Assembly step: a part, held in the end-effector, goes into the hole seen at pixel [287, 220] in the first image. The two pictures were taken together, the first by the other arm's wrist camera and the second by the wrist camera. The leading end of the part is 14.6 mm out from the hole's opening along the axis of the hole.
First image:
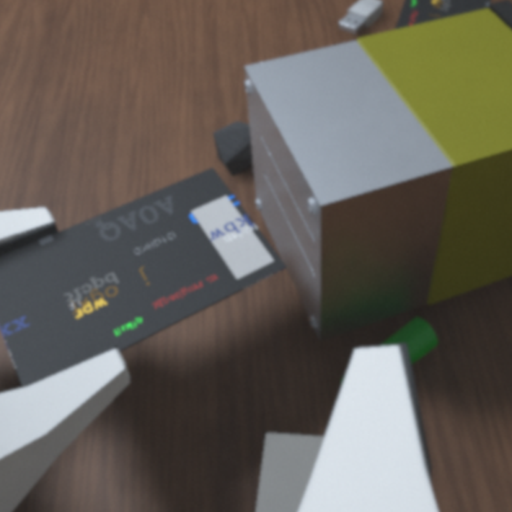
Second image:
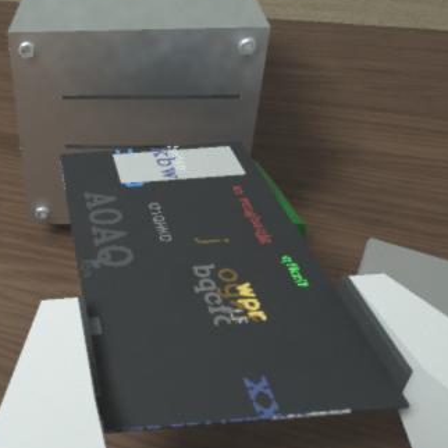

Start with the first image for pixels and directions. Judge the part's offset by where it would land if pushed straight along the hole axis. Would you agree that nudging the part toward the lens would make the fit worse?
Yes

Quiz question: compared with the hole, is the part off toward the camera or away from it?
Toward it

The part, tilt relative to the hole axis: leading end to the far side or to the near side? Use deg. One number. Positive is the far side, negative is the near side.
7

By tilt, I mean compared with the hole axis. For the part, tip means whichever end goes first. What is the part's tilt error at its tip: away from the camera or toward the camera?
The tip is off by 7° away from the camera.

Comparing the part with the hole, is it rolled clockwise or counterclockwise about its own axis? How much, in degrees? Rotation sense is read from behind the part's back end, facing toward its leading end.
clockwise, 2°

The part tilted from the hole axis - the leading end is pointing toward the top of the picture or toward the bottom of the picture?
up

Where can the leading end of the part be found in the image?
[247, 214]

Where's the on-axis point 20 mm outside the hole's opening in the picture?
[235, 236]

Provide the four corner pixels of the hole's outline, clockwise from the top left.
[264, 172], [313, 272], [313, 275], [264, 175]

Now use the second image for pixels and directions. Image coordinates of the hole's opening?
[148, 147]

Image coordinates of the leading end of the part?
[150, 148]

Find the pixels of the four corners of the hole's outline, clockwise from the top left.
[68, 144], [232, 146], [231, 149], [68, 148]

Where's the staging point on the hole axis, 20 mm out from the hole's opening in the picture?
[150, 184]

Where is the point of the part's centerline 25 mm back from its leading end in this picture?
[171, 201]

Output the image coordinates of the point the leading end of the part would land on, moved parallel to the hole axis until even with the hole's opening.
[148, 122]

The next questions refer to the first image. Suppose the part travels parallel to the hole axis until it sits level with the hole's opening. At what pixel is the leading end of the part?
[286, 203]
